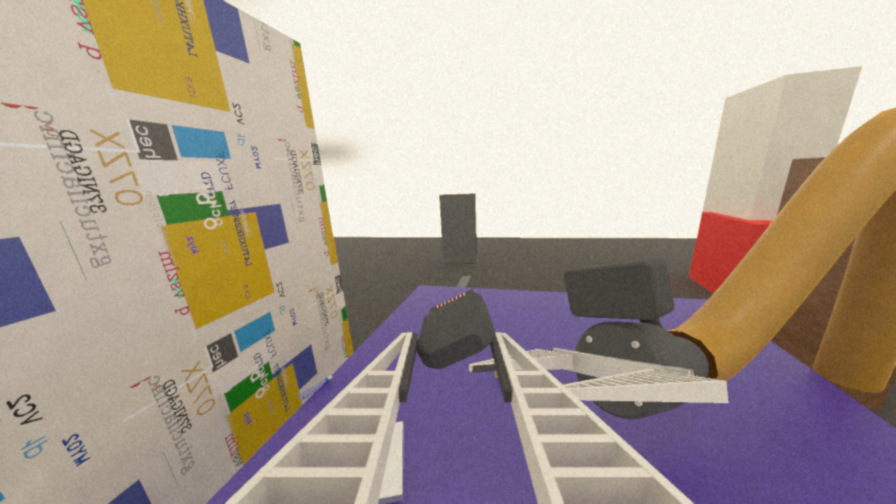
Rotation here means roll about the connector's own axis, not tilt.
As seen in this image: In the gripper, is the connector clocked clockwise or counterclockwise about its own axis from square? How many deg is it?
counterclockwise, 27°
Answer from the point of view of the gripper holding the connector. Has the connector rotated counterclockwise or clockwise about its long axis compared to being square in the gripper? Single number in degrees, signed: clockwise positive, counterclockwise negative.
-27
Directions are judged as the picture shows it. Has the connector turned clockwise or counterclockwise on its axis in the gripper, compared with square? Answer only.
counterclockwise
